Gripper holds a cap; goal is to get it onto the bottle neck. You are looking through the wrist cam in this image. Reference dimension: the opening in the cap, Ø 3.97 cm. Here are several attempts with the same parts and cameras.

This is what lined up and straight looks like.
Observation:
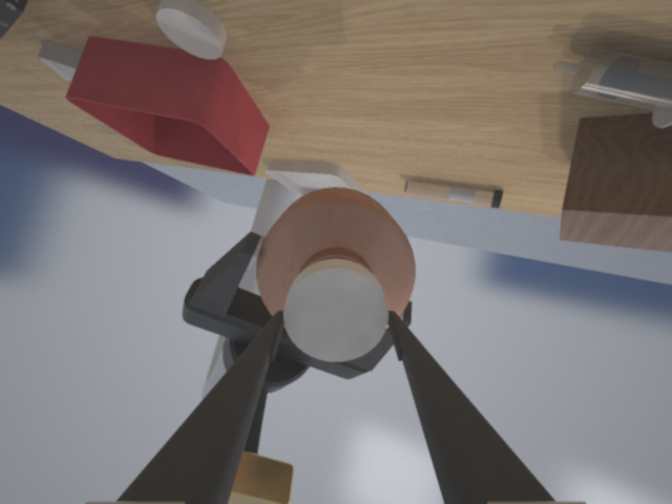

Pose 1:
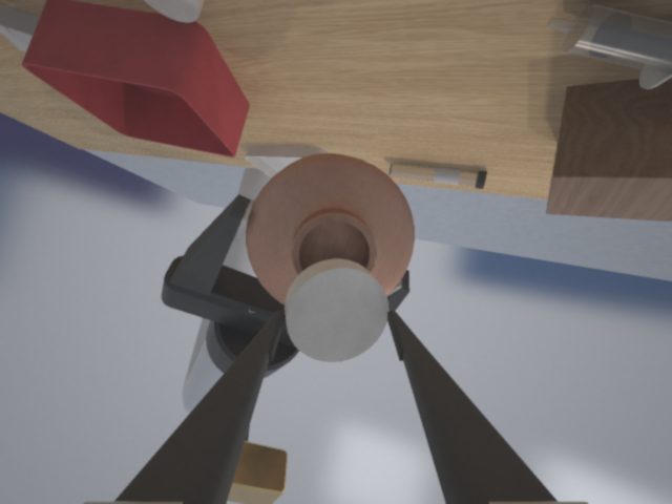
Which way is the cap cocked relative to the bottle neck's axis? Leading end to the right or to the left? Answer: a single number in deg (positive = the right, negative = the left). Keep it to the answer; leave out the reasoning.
-8
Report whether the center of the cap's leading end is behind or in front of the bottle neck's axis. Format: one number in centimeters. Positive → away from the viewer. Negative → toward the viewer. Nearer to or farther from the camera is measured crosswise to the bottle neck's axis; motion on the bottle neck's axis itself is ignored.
2.03
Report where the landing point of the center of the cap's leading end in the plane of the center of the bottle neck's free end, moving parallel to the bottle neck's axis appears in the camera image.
(332, 297)
